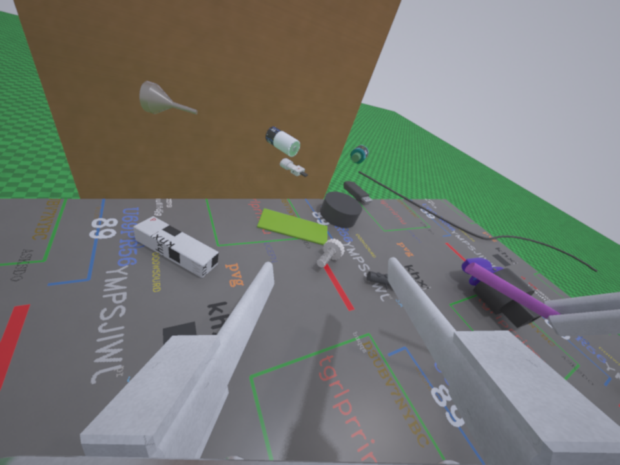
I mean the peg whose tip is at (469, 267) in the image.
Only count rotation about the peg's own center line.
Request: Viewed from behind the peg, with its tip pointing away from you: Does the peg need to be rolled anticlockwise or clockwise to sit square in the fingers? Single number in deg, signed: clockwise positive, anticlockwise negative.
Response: -20
